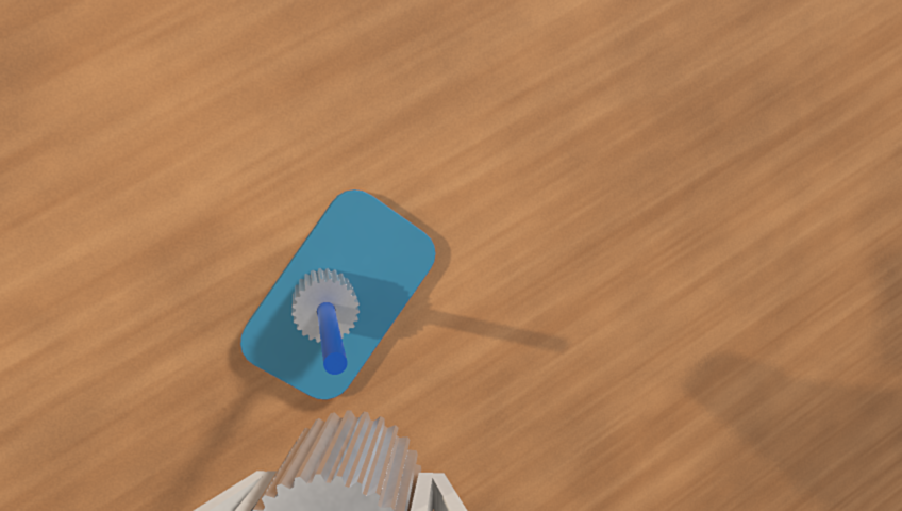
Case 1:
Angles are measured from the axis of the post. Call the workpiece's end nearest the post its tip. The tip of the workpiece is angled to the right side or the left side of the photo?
It is angled to the right side.
